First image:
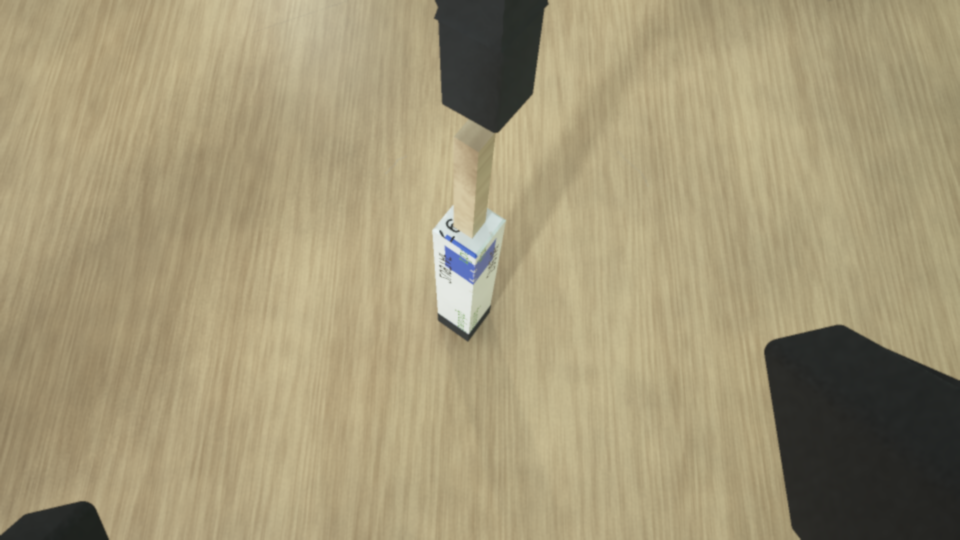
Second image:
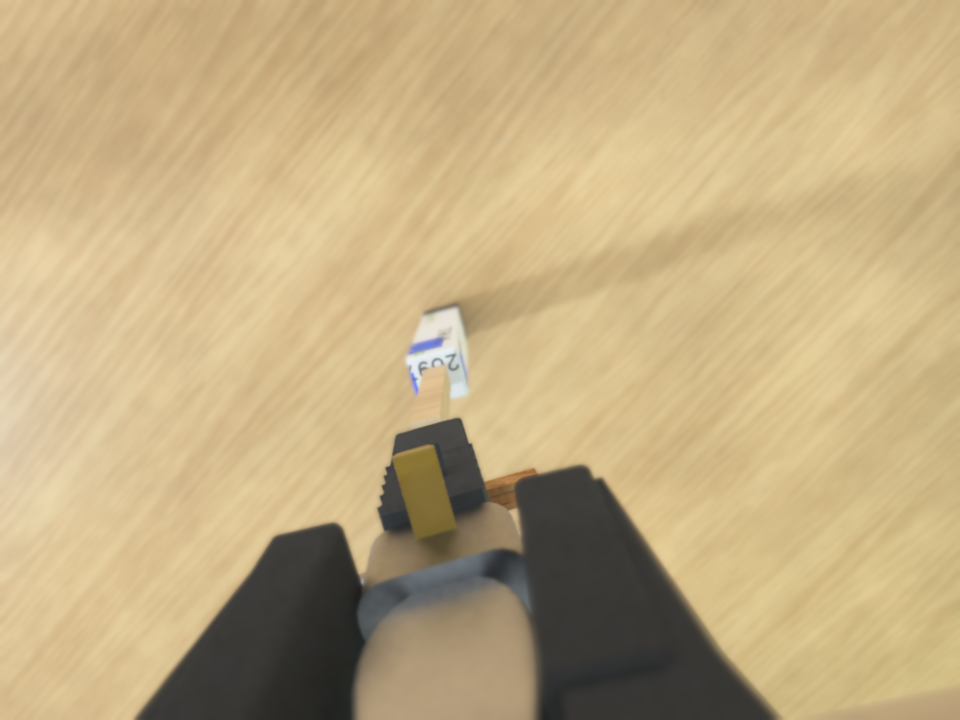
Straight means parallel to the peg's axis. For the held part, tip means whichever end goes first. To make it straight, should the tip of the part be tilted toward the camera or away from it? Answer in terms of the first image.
The tip should be tilted 7° away from the camera.
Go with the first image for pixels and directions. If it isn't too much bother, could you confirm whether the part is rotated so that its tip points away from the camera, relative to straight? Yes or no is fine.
No
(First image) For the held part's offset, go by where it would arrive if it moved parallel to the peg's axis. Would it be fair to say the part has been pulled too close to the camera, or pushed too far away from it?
pushed
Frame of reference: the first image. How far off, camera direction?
1 mm too far from the camera.
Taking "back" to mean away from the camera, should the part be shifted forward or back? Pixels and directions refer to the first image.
forward
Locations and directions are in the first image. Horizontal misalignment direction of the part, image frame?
right
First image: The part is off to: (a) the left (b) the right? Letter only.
b
